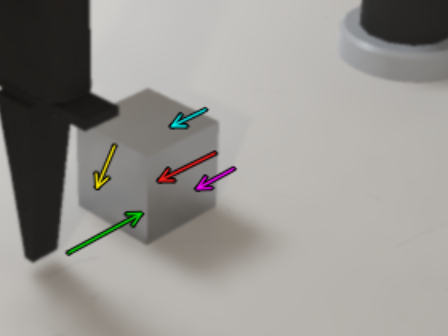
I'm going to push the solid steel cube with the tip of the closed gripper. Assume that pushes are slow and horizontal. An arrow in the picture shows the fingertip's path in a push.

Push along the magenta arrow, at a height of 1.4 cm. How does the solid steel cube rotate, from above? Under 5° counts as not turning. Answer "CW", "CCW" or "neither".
CW
